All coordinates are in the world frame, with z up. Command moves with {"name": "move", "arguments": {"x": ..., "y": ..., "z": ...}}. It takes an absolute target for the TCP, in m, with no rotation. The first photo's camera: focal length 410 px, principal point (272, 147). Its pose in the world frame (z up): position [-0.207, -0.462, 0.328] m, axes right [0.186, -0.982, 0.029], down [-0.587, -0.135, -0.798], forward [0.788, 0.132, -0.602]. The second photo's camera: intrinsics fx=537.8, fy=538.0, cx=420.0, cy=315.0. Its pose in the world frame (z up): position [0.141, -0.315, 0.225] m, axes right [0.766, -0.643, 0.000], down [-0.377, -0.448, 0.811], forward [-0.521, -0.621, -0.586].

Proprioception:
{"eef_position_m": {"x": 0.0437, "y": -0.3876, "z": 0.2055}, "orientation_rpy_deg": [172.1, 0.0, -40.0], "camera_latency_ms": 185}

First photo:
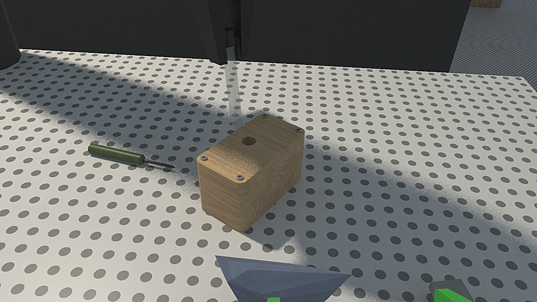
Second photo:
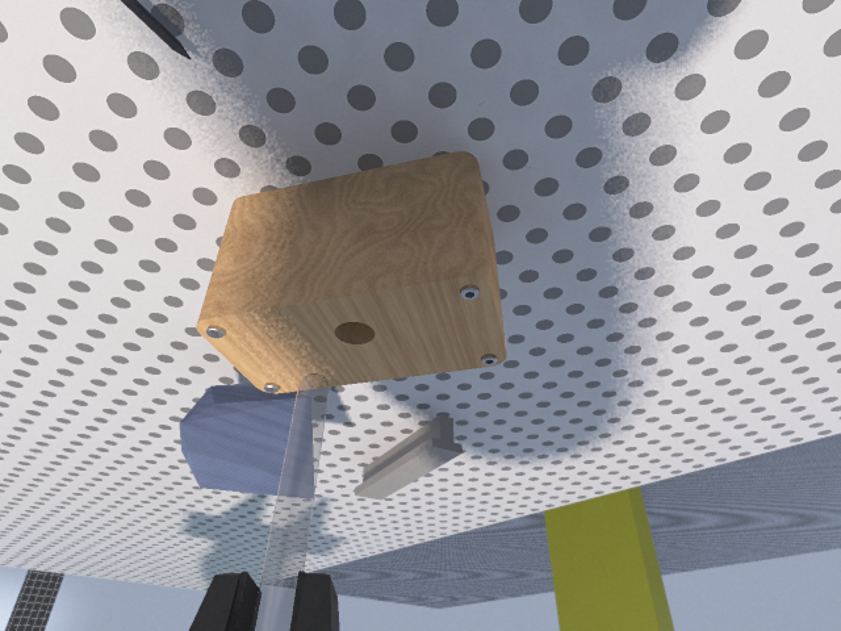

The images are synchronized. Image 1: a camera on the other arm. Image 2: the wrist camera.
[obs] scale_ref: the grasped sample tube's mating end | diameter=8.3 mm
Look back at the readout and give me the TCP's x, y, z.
{"x": 0.0437, "y": -0.3876, "z": 0.2055}

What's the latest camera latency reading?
185 ms

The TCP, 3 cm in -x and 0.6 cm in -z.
{"name": "move", "arguments": {"x": 0.0137, "y": -0.3876, "z": 0.1995}}
